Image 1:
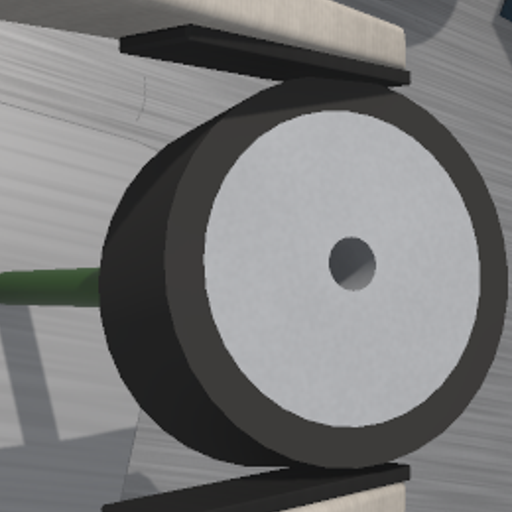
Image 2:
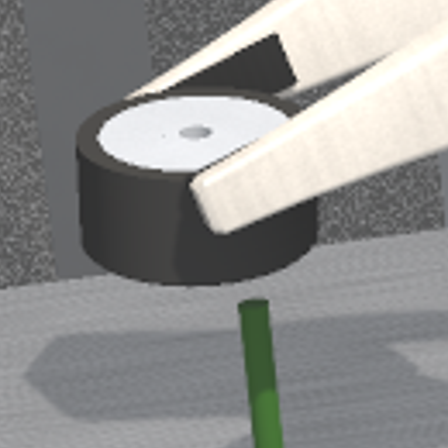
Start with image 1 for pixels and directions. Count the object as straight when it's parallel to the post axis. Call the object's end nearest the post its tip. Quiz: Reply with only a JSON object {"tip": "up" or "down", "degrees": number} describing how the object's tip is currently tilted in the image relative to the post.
{"tip": "down", "degrees": 6.3}
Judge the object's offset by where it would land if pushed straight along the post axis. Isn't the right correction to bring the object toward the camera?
Yes
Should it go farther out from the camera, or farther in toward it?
Farther in toward the camera, 8.3 mm.
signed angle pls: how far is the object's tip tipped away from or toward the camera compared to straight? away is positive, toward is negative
+2.3°
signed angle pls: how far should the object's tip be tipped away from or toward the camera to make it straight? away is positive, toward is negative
-2.3°
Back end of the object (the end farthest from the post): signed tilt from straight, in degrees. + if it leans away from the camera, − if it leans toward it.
-2.3°
